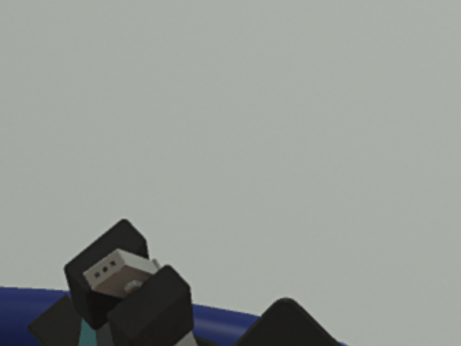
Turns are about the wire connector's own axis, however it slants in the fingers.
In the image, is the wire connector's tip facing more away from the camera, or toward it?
Toward

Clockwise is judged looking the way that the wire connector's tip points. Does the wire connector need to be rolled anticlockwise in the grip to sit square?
No

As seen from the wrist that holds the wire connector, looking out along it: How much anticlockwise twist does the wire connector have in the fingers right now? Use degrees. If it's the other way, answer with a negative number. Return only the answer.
11

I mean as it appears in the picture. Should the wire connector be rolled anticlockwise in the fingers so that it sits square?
Yes
